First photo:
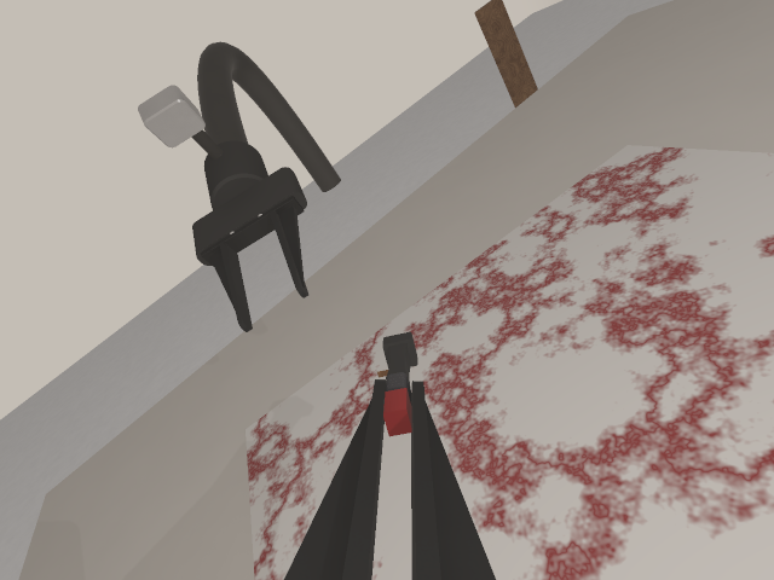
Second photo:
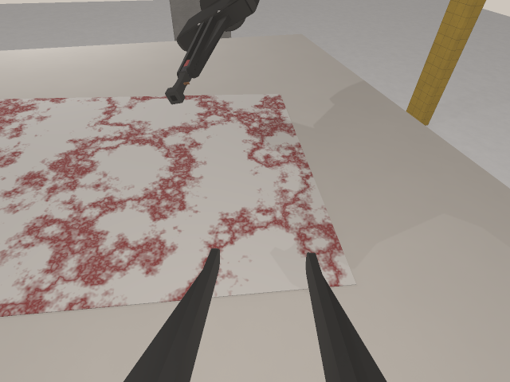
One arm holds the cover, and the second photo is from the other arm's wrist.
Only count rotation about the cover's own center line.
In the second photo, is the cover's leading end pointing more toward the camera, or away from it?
Toward
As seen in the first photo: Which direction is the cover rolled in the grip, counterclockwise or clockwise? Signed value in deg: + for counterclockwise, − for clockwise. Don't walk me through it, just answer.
15.1
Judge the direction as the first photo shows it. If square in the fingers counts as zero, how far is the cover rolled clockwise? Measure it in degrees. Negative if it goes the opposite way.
-15.1
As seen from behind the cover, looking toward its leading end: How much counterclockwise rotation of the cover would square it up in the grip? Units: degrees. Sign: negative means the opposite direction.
-15.1
